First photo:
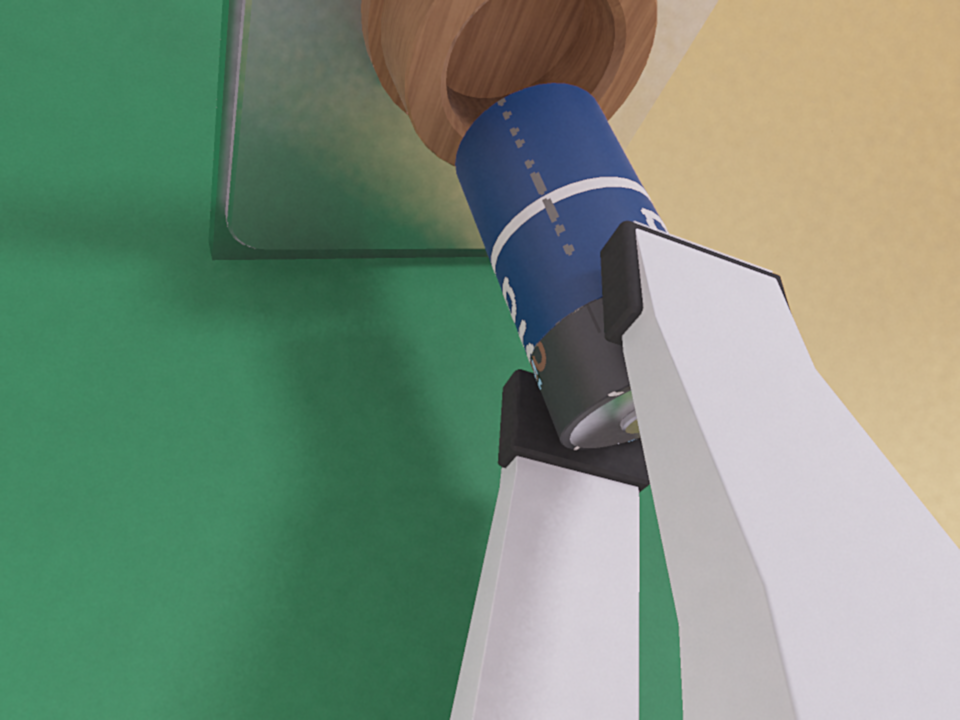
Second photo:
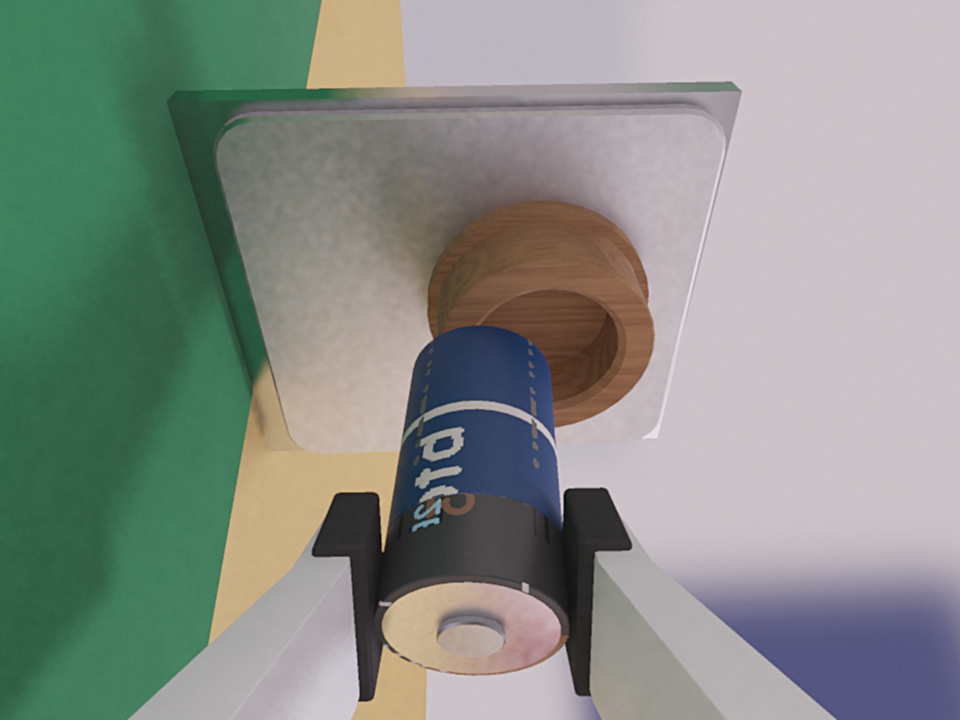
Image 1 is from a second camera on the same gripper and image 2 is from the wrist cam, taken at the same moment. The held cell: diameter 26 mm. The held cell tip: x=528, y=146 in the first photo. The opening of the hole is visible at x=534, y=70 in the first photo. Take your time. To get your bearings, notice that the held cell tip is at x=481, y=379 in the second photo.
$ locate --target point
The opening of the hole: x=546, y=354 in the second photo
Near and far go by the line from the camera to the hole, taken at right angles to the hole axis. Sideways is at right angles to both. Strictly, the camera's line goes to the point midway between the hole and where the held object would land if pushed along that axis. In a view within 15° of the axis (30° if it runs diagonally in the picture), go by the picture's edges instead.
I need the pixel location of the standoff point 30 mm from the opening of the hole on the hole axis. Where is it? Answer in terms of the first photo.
x=619, y=209
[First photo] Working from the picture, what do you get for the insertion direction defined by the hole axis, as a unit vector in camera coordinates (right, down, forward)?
[-0.33, -0.81, 0.48]
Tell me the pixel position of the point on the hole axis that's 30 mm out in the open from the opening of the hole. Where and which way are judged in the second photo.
x=569, y=479
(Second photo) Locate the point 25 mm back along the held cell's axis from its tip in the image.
x=477, y=482
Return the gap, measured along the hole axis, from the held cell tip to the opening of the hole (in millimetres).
2.1
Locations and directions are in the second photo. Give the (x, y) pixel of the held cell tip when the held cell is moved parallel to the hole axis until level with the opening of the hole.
x=480, y=371
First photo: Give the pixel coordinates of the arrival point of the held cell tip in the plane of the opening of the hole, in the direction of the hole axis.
x=524, y=138
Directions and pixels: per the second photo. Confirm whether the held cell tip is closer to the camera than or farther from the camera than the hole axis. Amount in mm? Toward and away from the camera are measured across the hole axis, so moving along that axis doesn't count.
2.2 mm farther
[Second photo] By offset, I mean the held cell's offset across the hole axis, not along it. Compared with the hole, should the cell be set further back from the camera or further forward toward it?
Further forward
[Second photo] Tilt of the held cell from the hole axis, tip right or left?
right
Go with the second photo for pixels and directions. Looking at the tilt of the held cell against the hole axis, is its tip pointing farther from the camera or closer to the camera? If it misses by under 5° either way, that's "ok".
ok
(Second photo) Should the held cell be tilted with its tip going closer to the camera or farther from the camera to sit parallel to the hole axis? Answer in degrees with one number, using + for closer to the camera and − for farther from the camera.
+0.8
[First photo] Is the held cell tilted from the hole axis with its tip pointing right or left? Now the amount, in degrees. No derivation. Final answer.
3.4° right
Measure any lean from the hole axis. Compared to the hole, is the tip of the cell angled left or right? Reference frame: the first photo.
Right.
